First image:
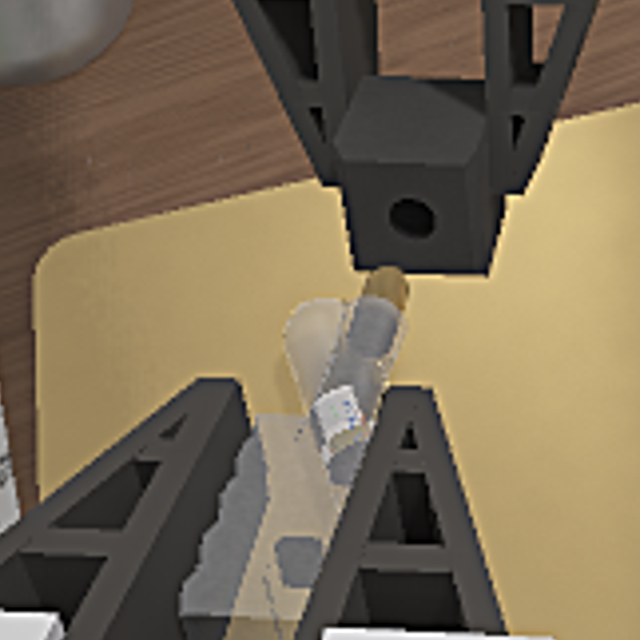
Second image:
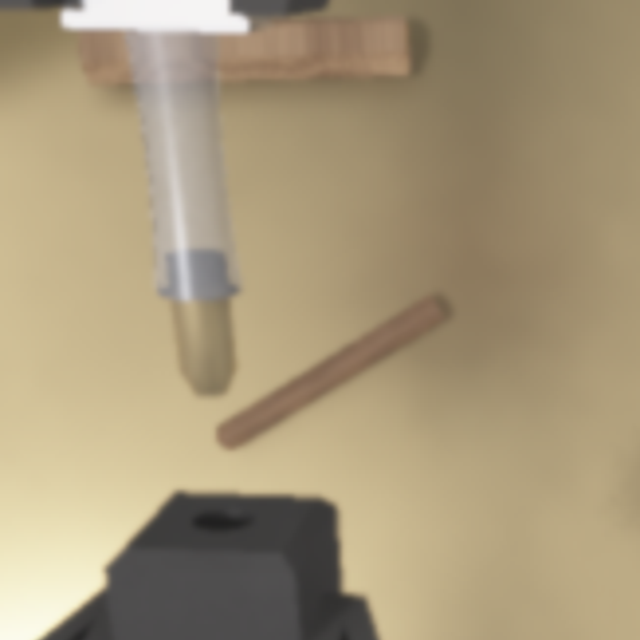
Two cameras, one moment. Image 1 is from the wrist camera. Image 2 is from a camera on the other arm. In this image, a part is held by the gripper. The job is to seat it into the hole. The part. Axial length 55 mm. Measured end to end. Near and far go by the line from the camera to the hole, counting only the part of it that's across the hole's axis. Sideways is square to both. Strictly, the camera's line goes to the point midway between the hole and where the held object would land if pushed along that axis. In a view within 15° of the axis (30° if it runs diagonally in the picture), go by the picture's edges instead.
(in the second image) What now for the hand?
It's lined up and straight, so push it straight in.

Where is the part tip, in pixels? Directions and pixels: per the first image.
(391, 276)

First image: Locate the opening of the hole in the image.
(412, 219)

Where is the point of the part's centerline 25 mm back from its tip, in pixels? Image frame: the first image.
(341, 420)

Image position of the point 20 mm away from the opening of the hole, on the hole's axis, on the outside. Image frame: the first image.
(377, 320)

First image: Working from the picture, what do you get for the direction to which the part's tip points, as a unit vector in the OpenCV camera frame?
[0.07, -0.69, 0.72]

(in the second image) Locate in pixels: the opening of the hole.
(223, 520)

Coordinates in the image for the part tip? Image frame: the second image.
(210, 392)

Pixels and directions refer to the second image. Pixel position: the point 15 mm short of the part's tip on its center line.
(191, 212)

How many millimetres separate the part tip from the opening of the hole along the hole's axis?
12 mm

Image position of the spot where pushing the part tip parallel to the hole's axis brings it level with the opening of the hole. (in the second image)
(224, 520)

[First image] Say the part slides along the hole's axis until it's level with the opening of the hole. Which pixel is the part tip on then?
(411, 219)
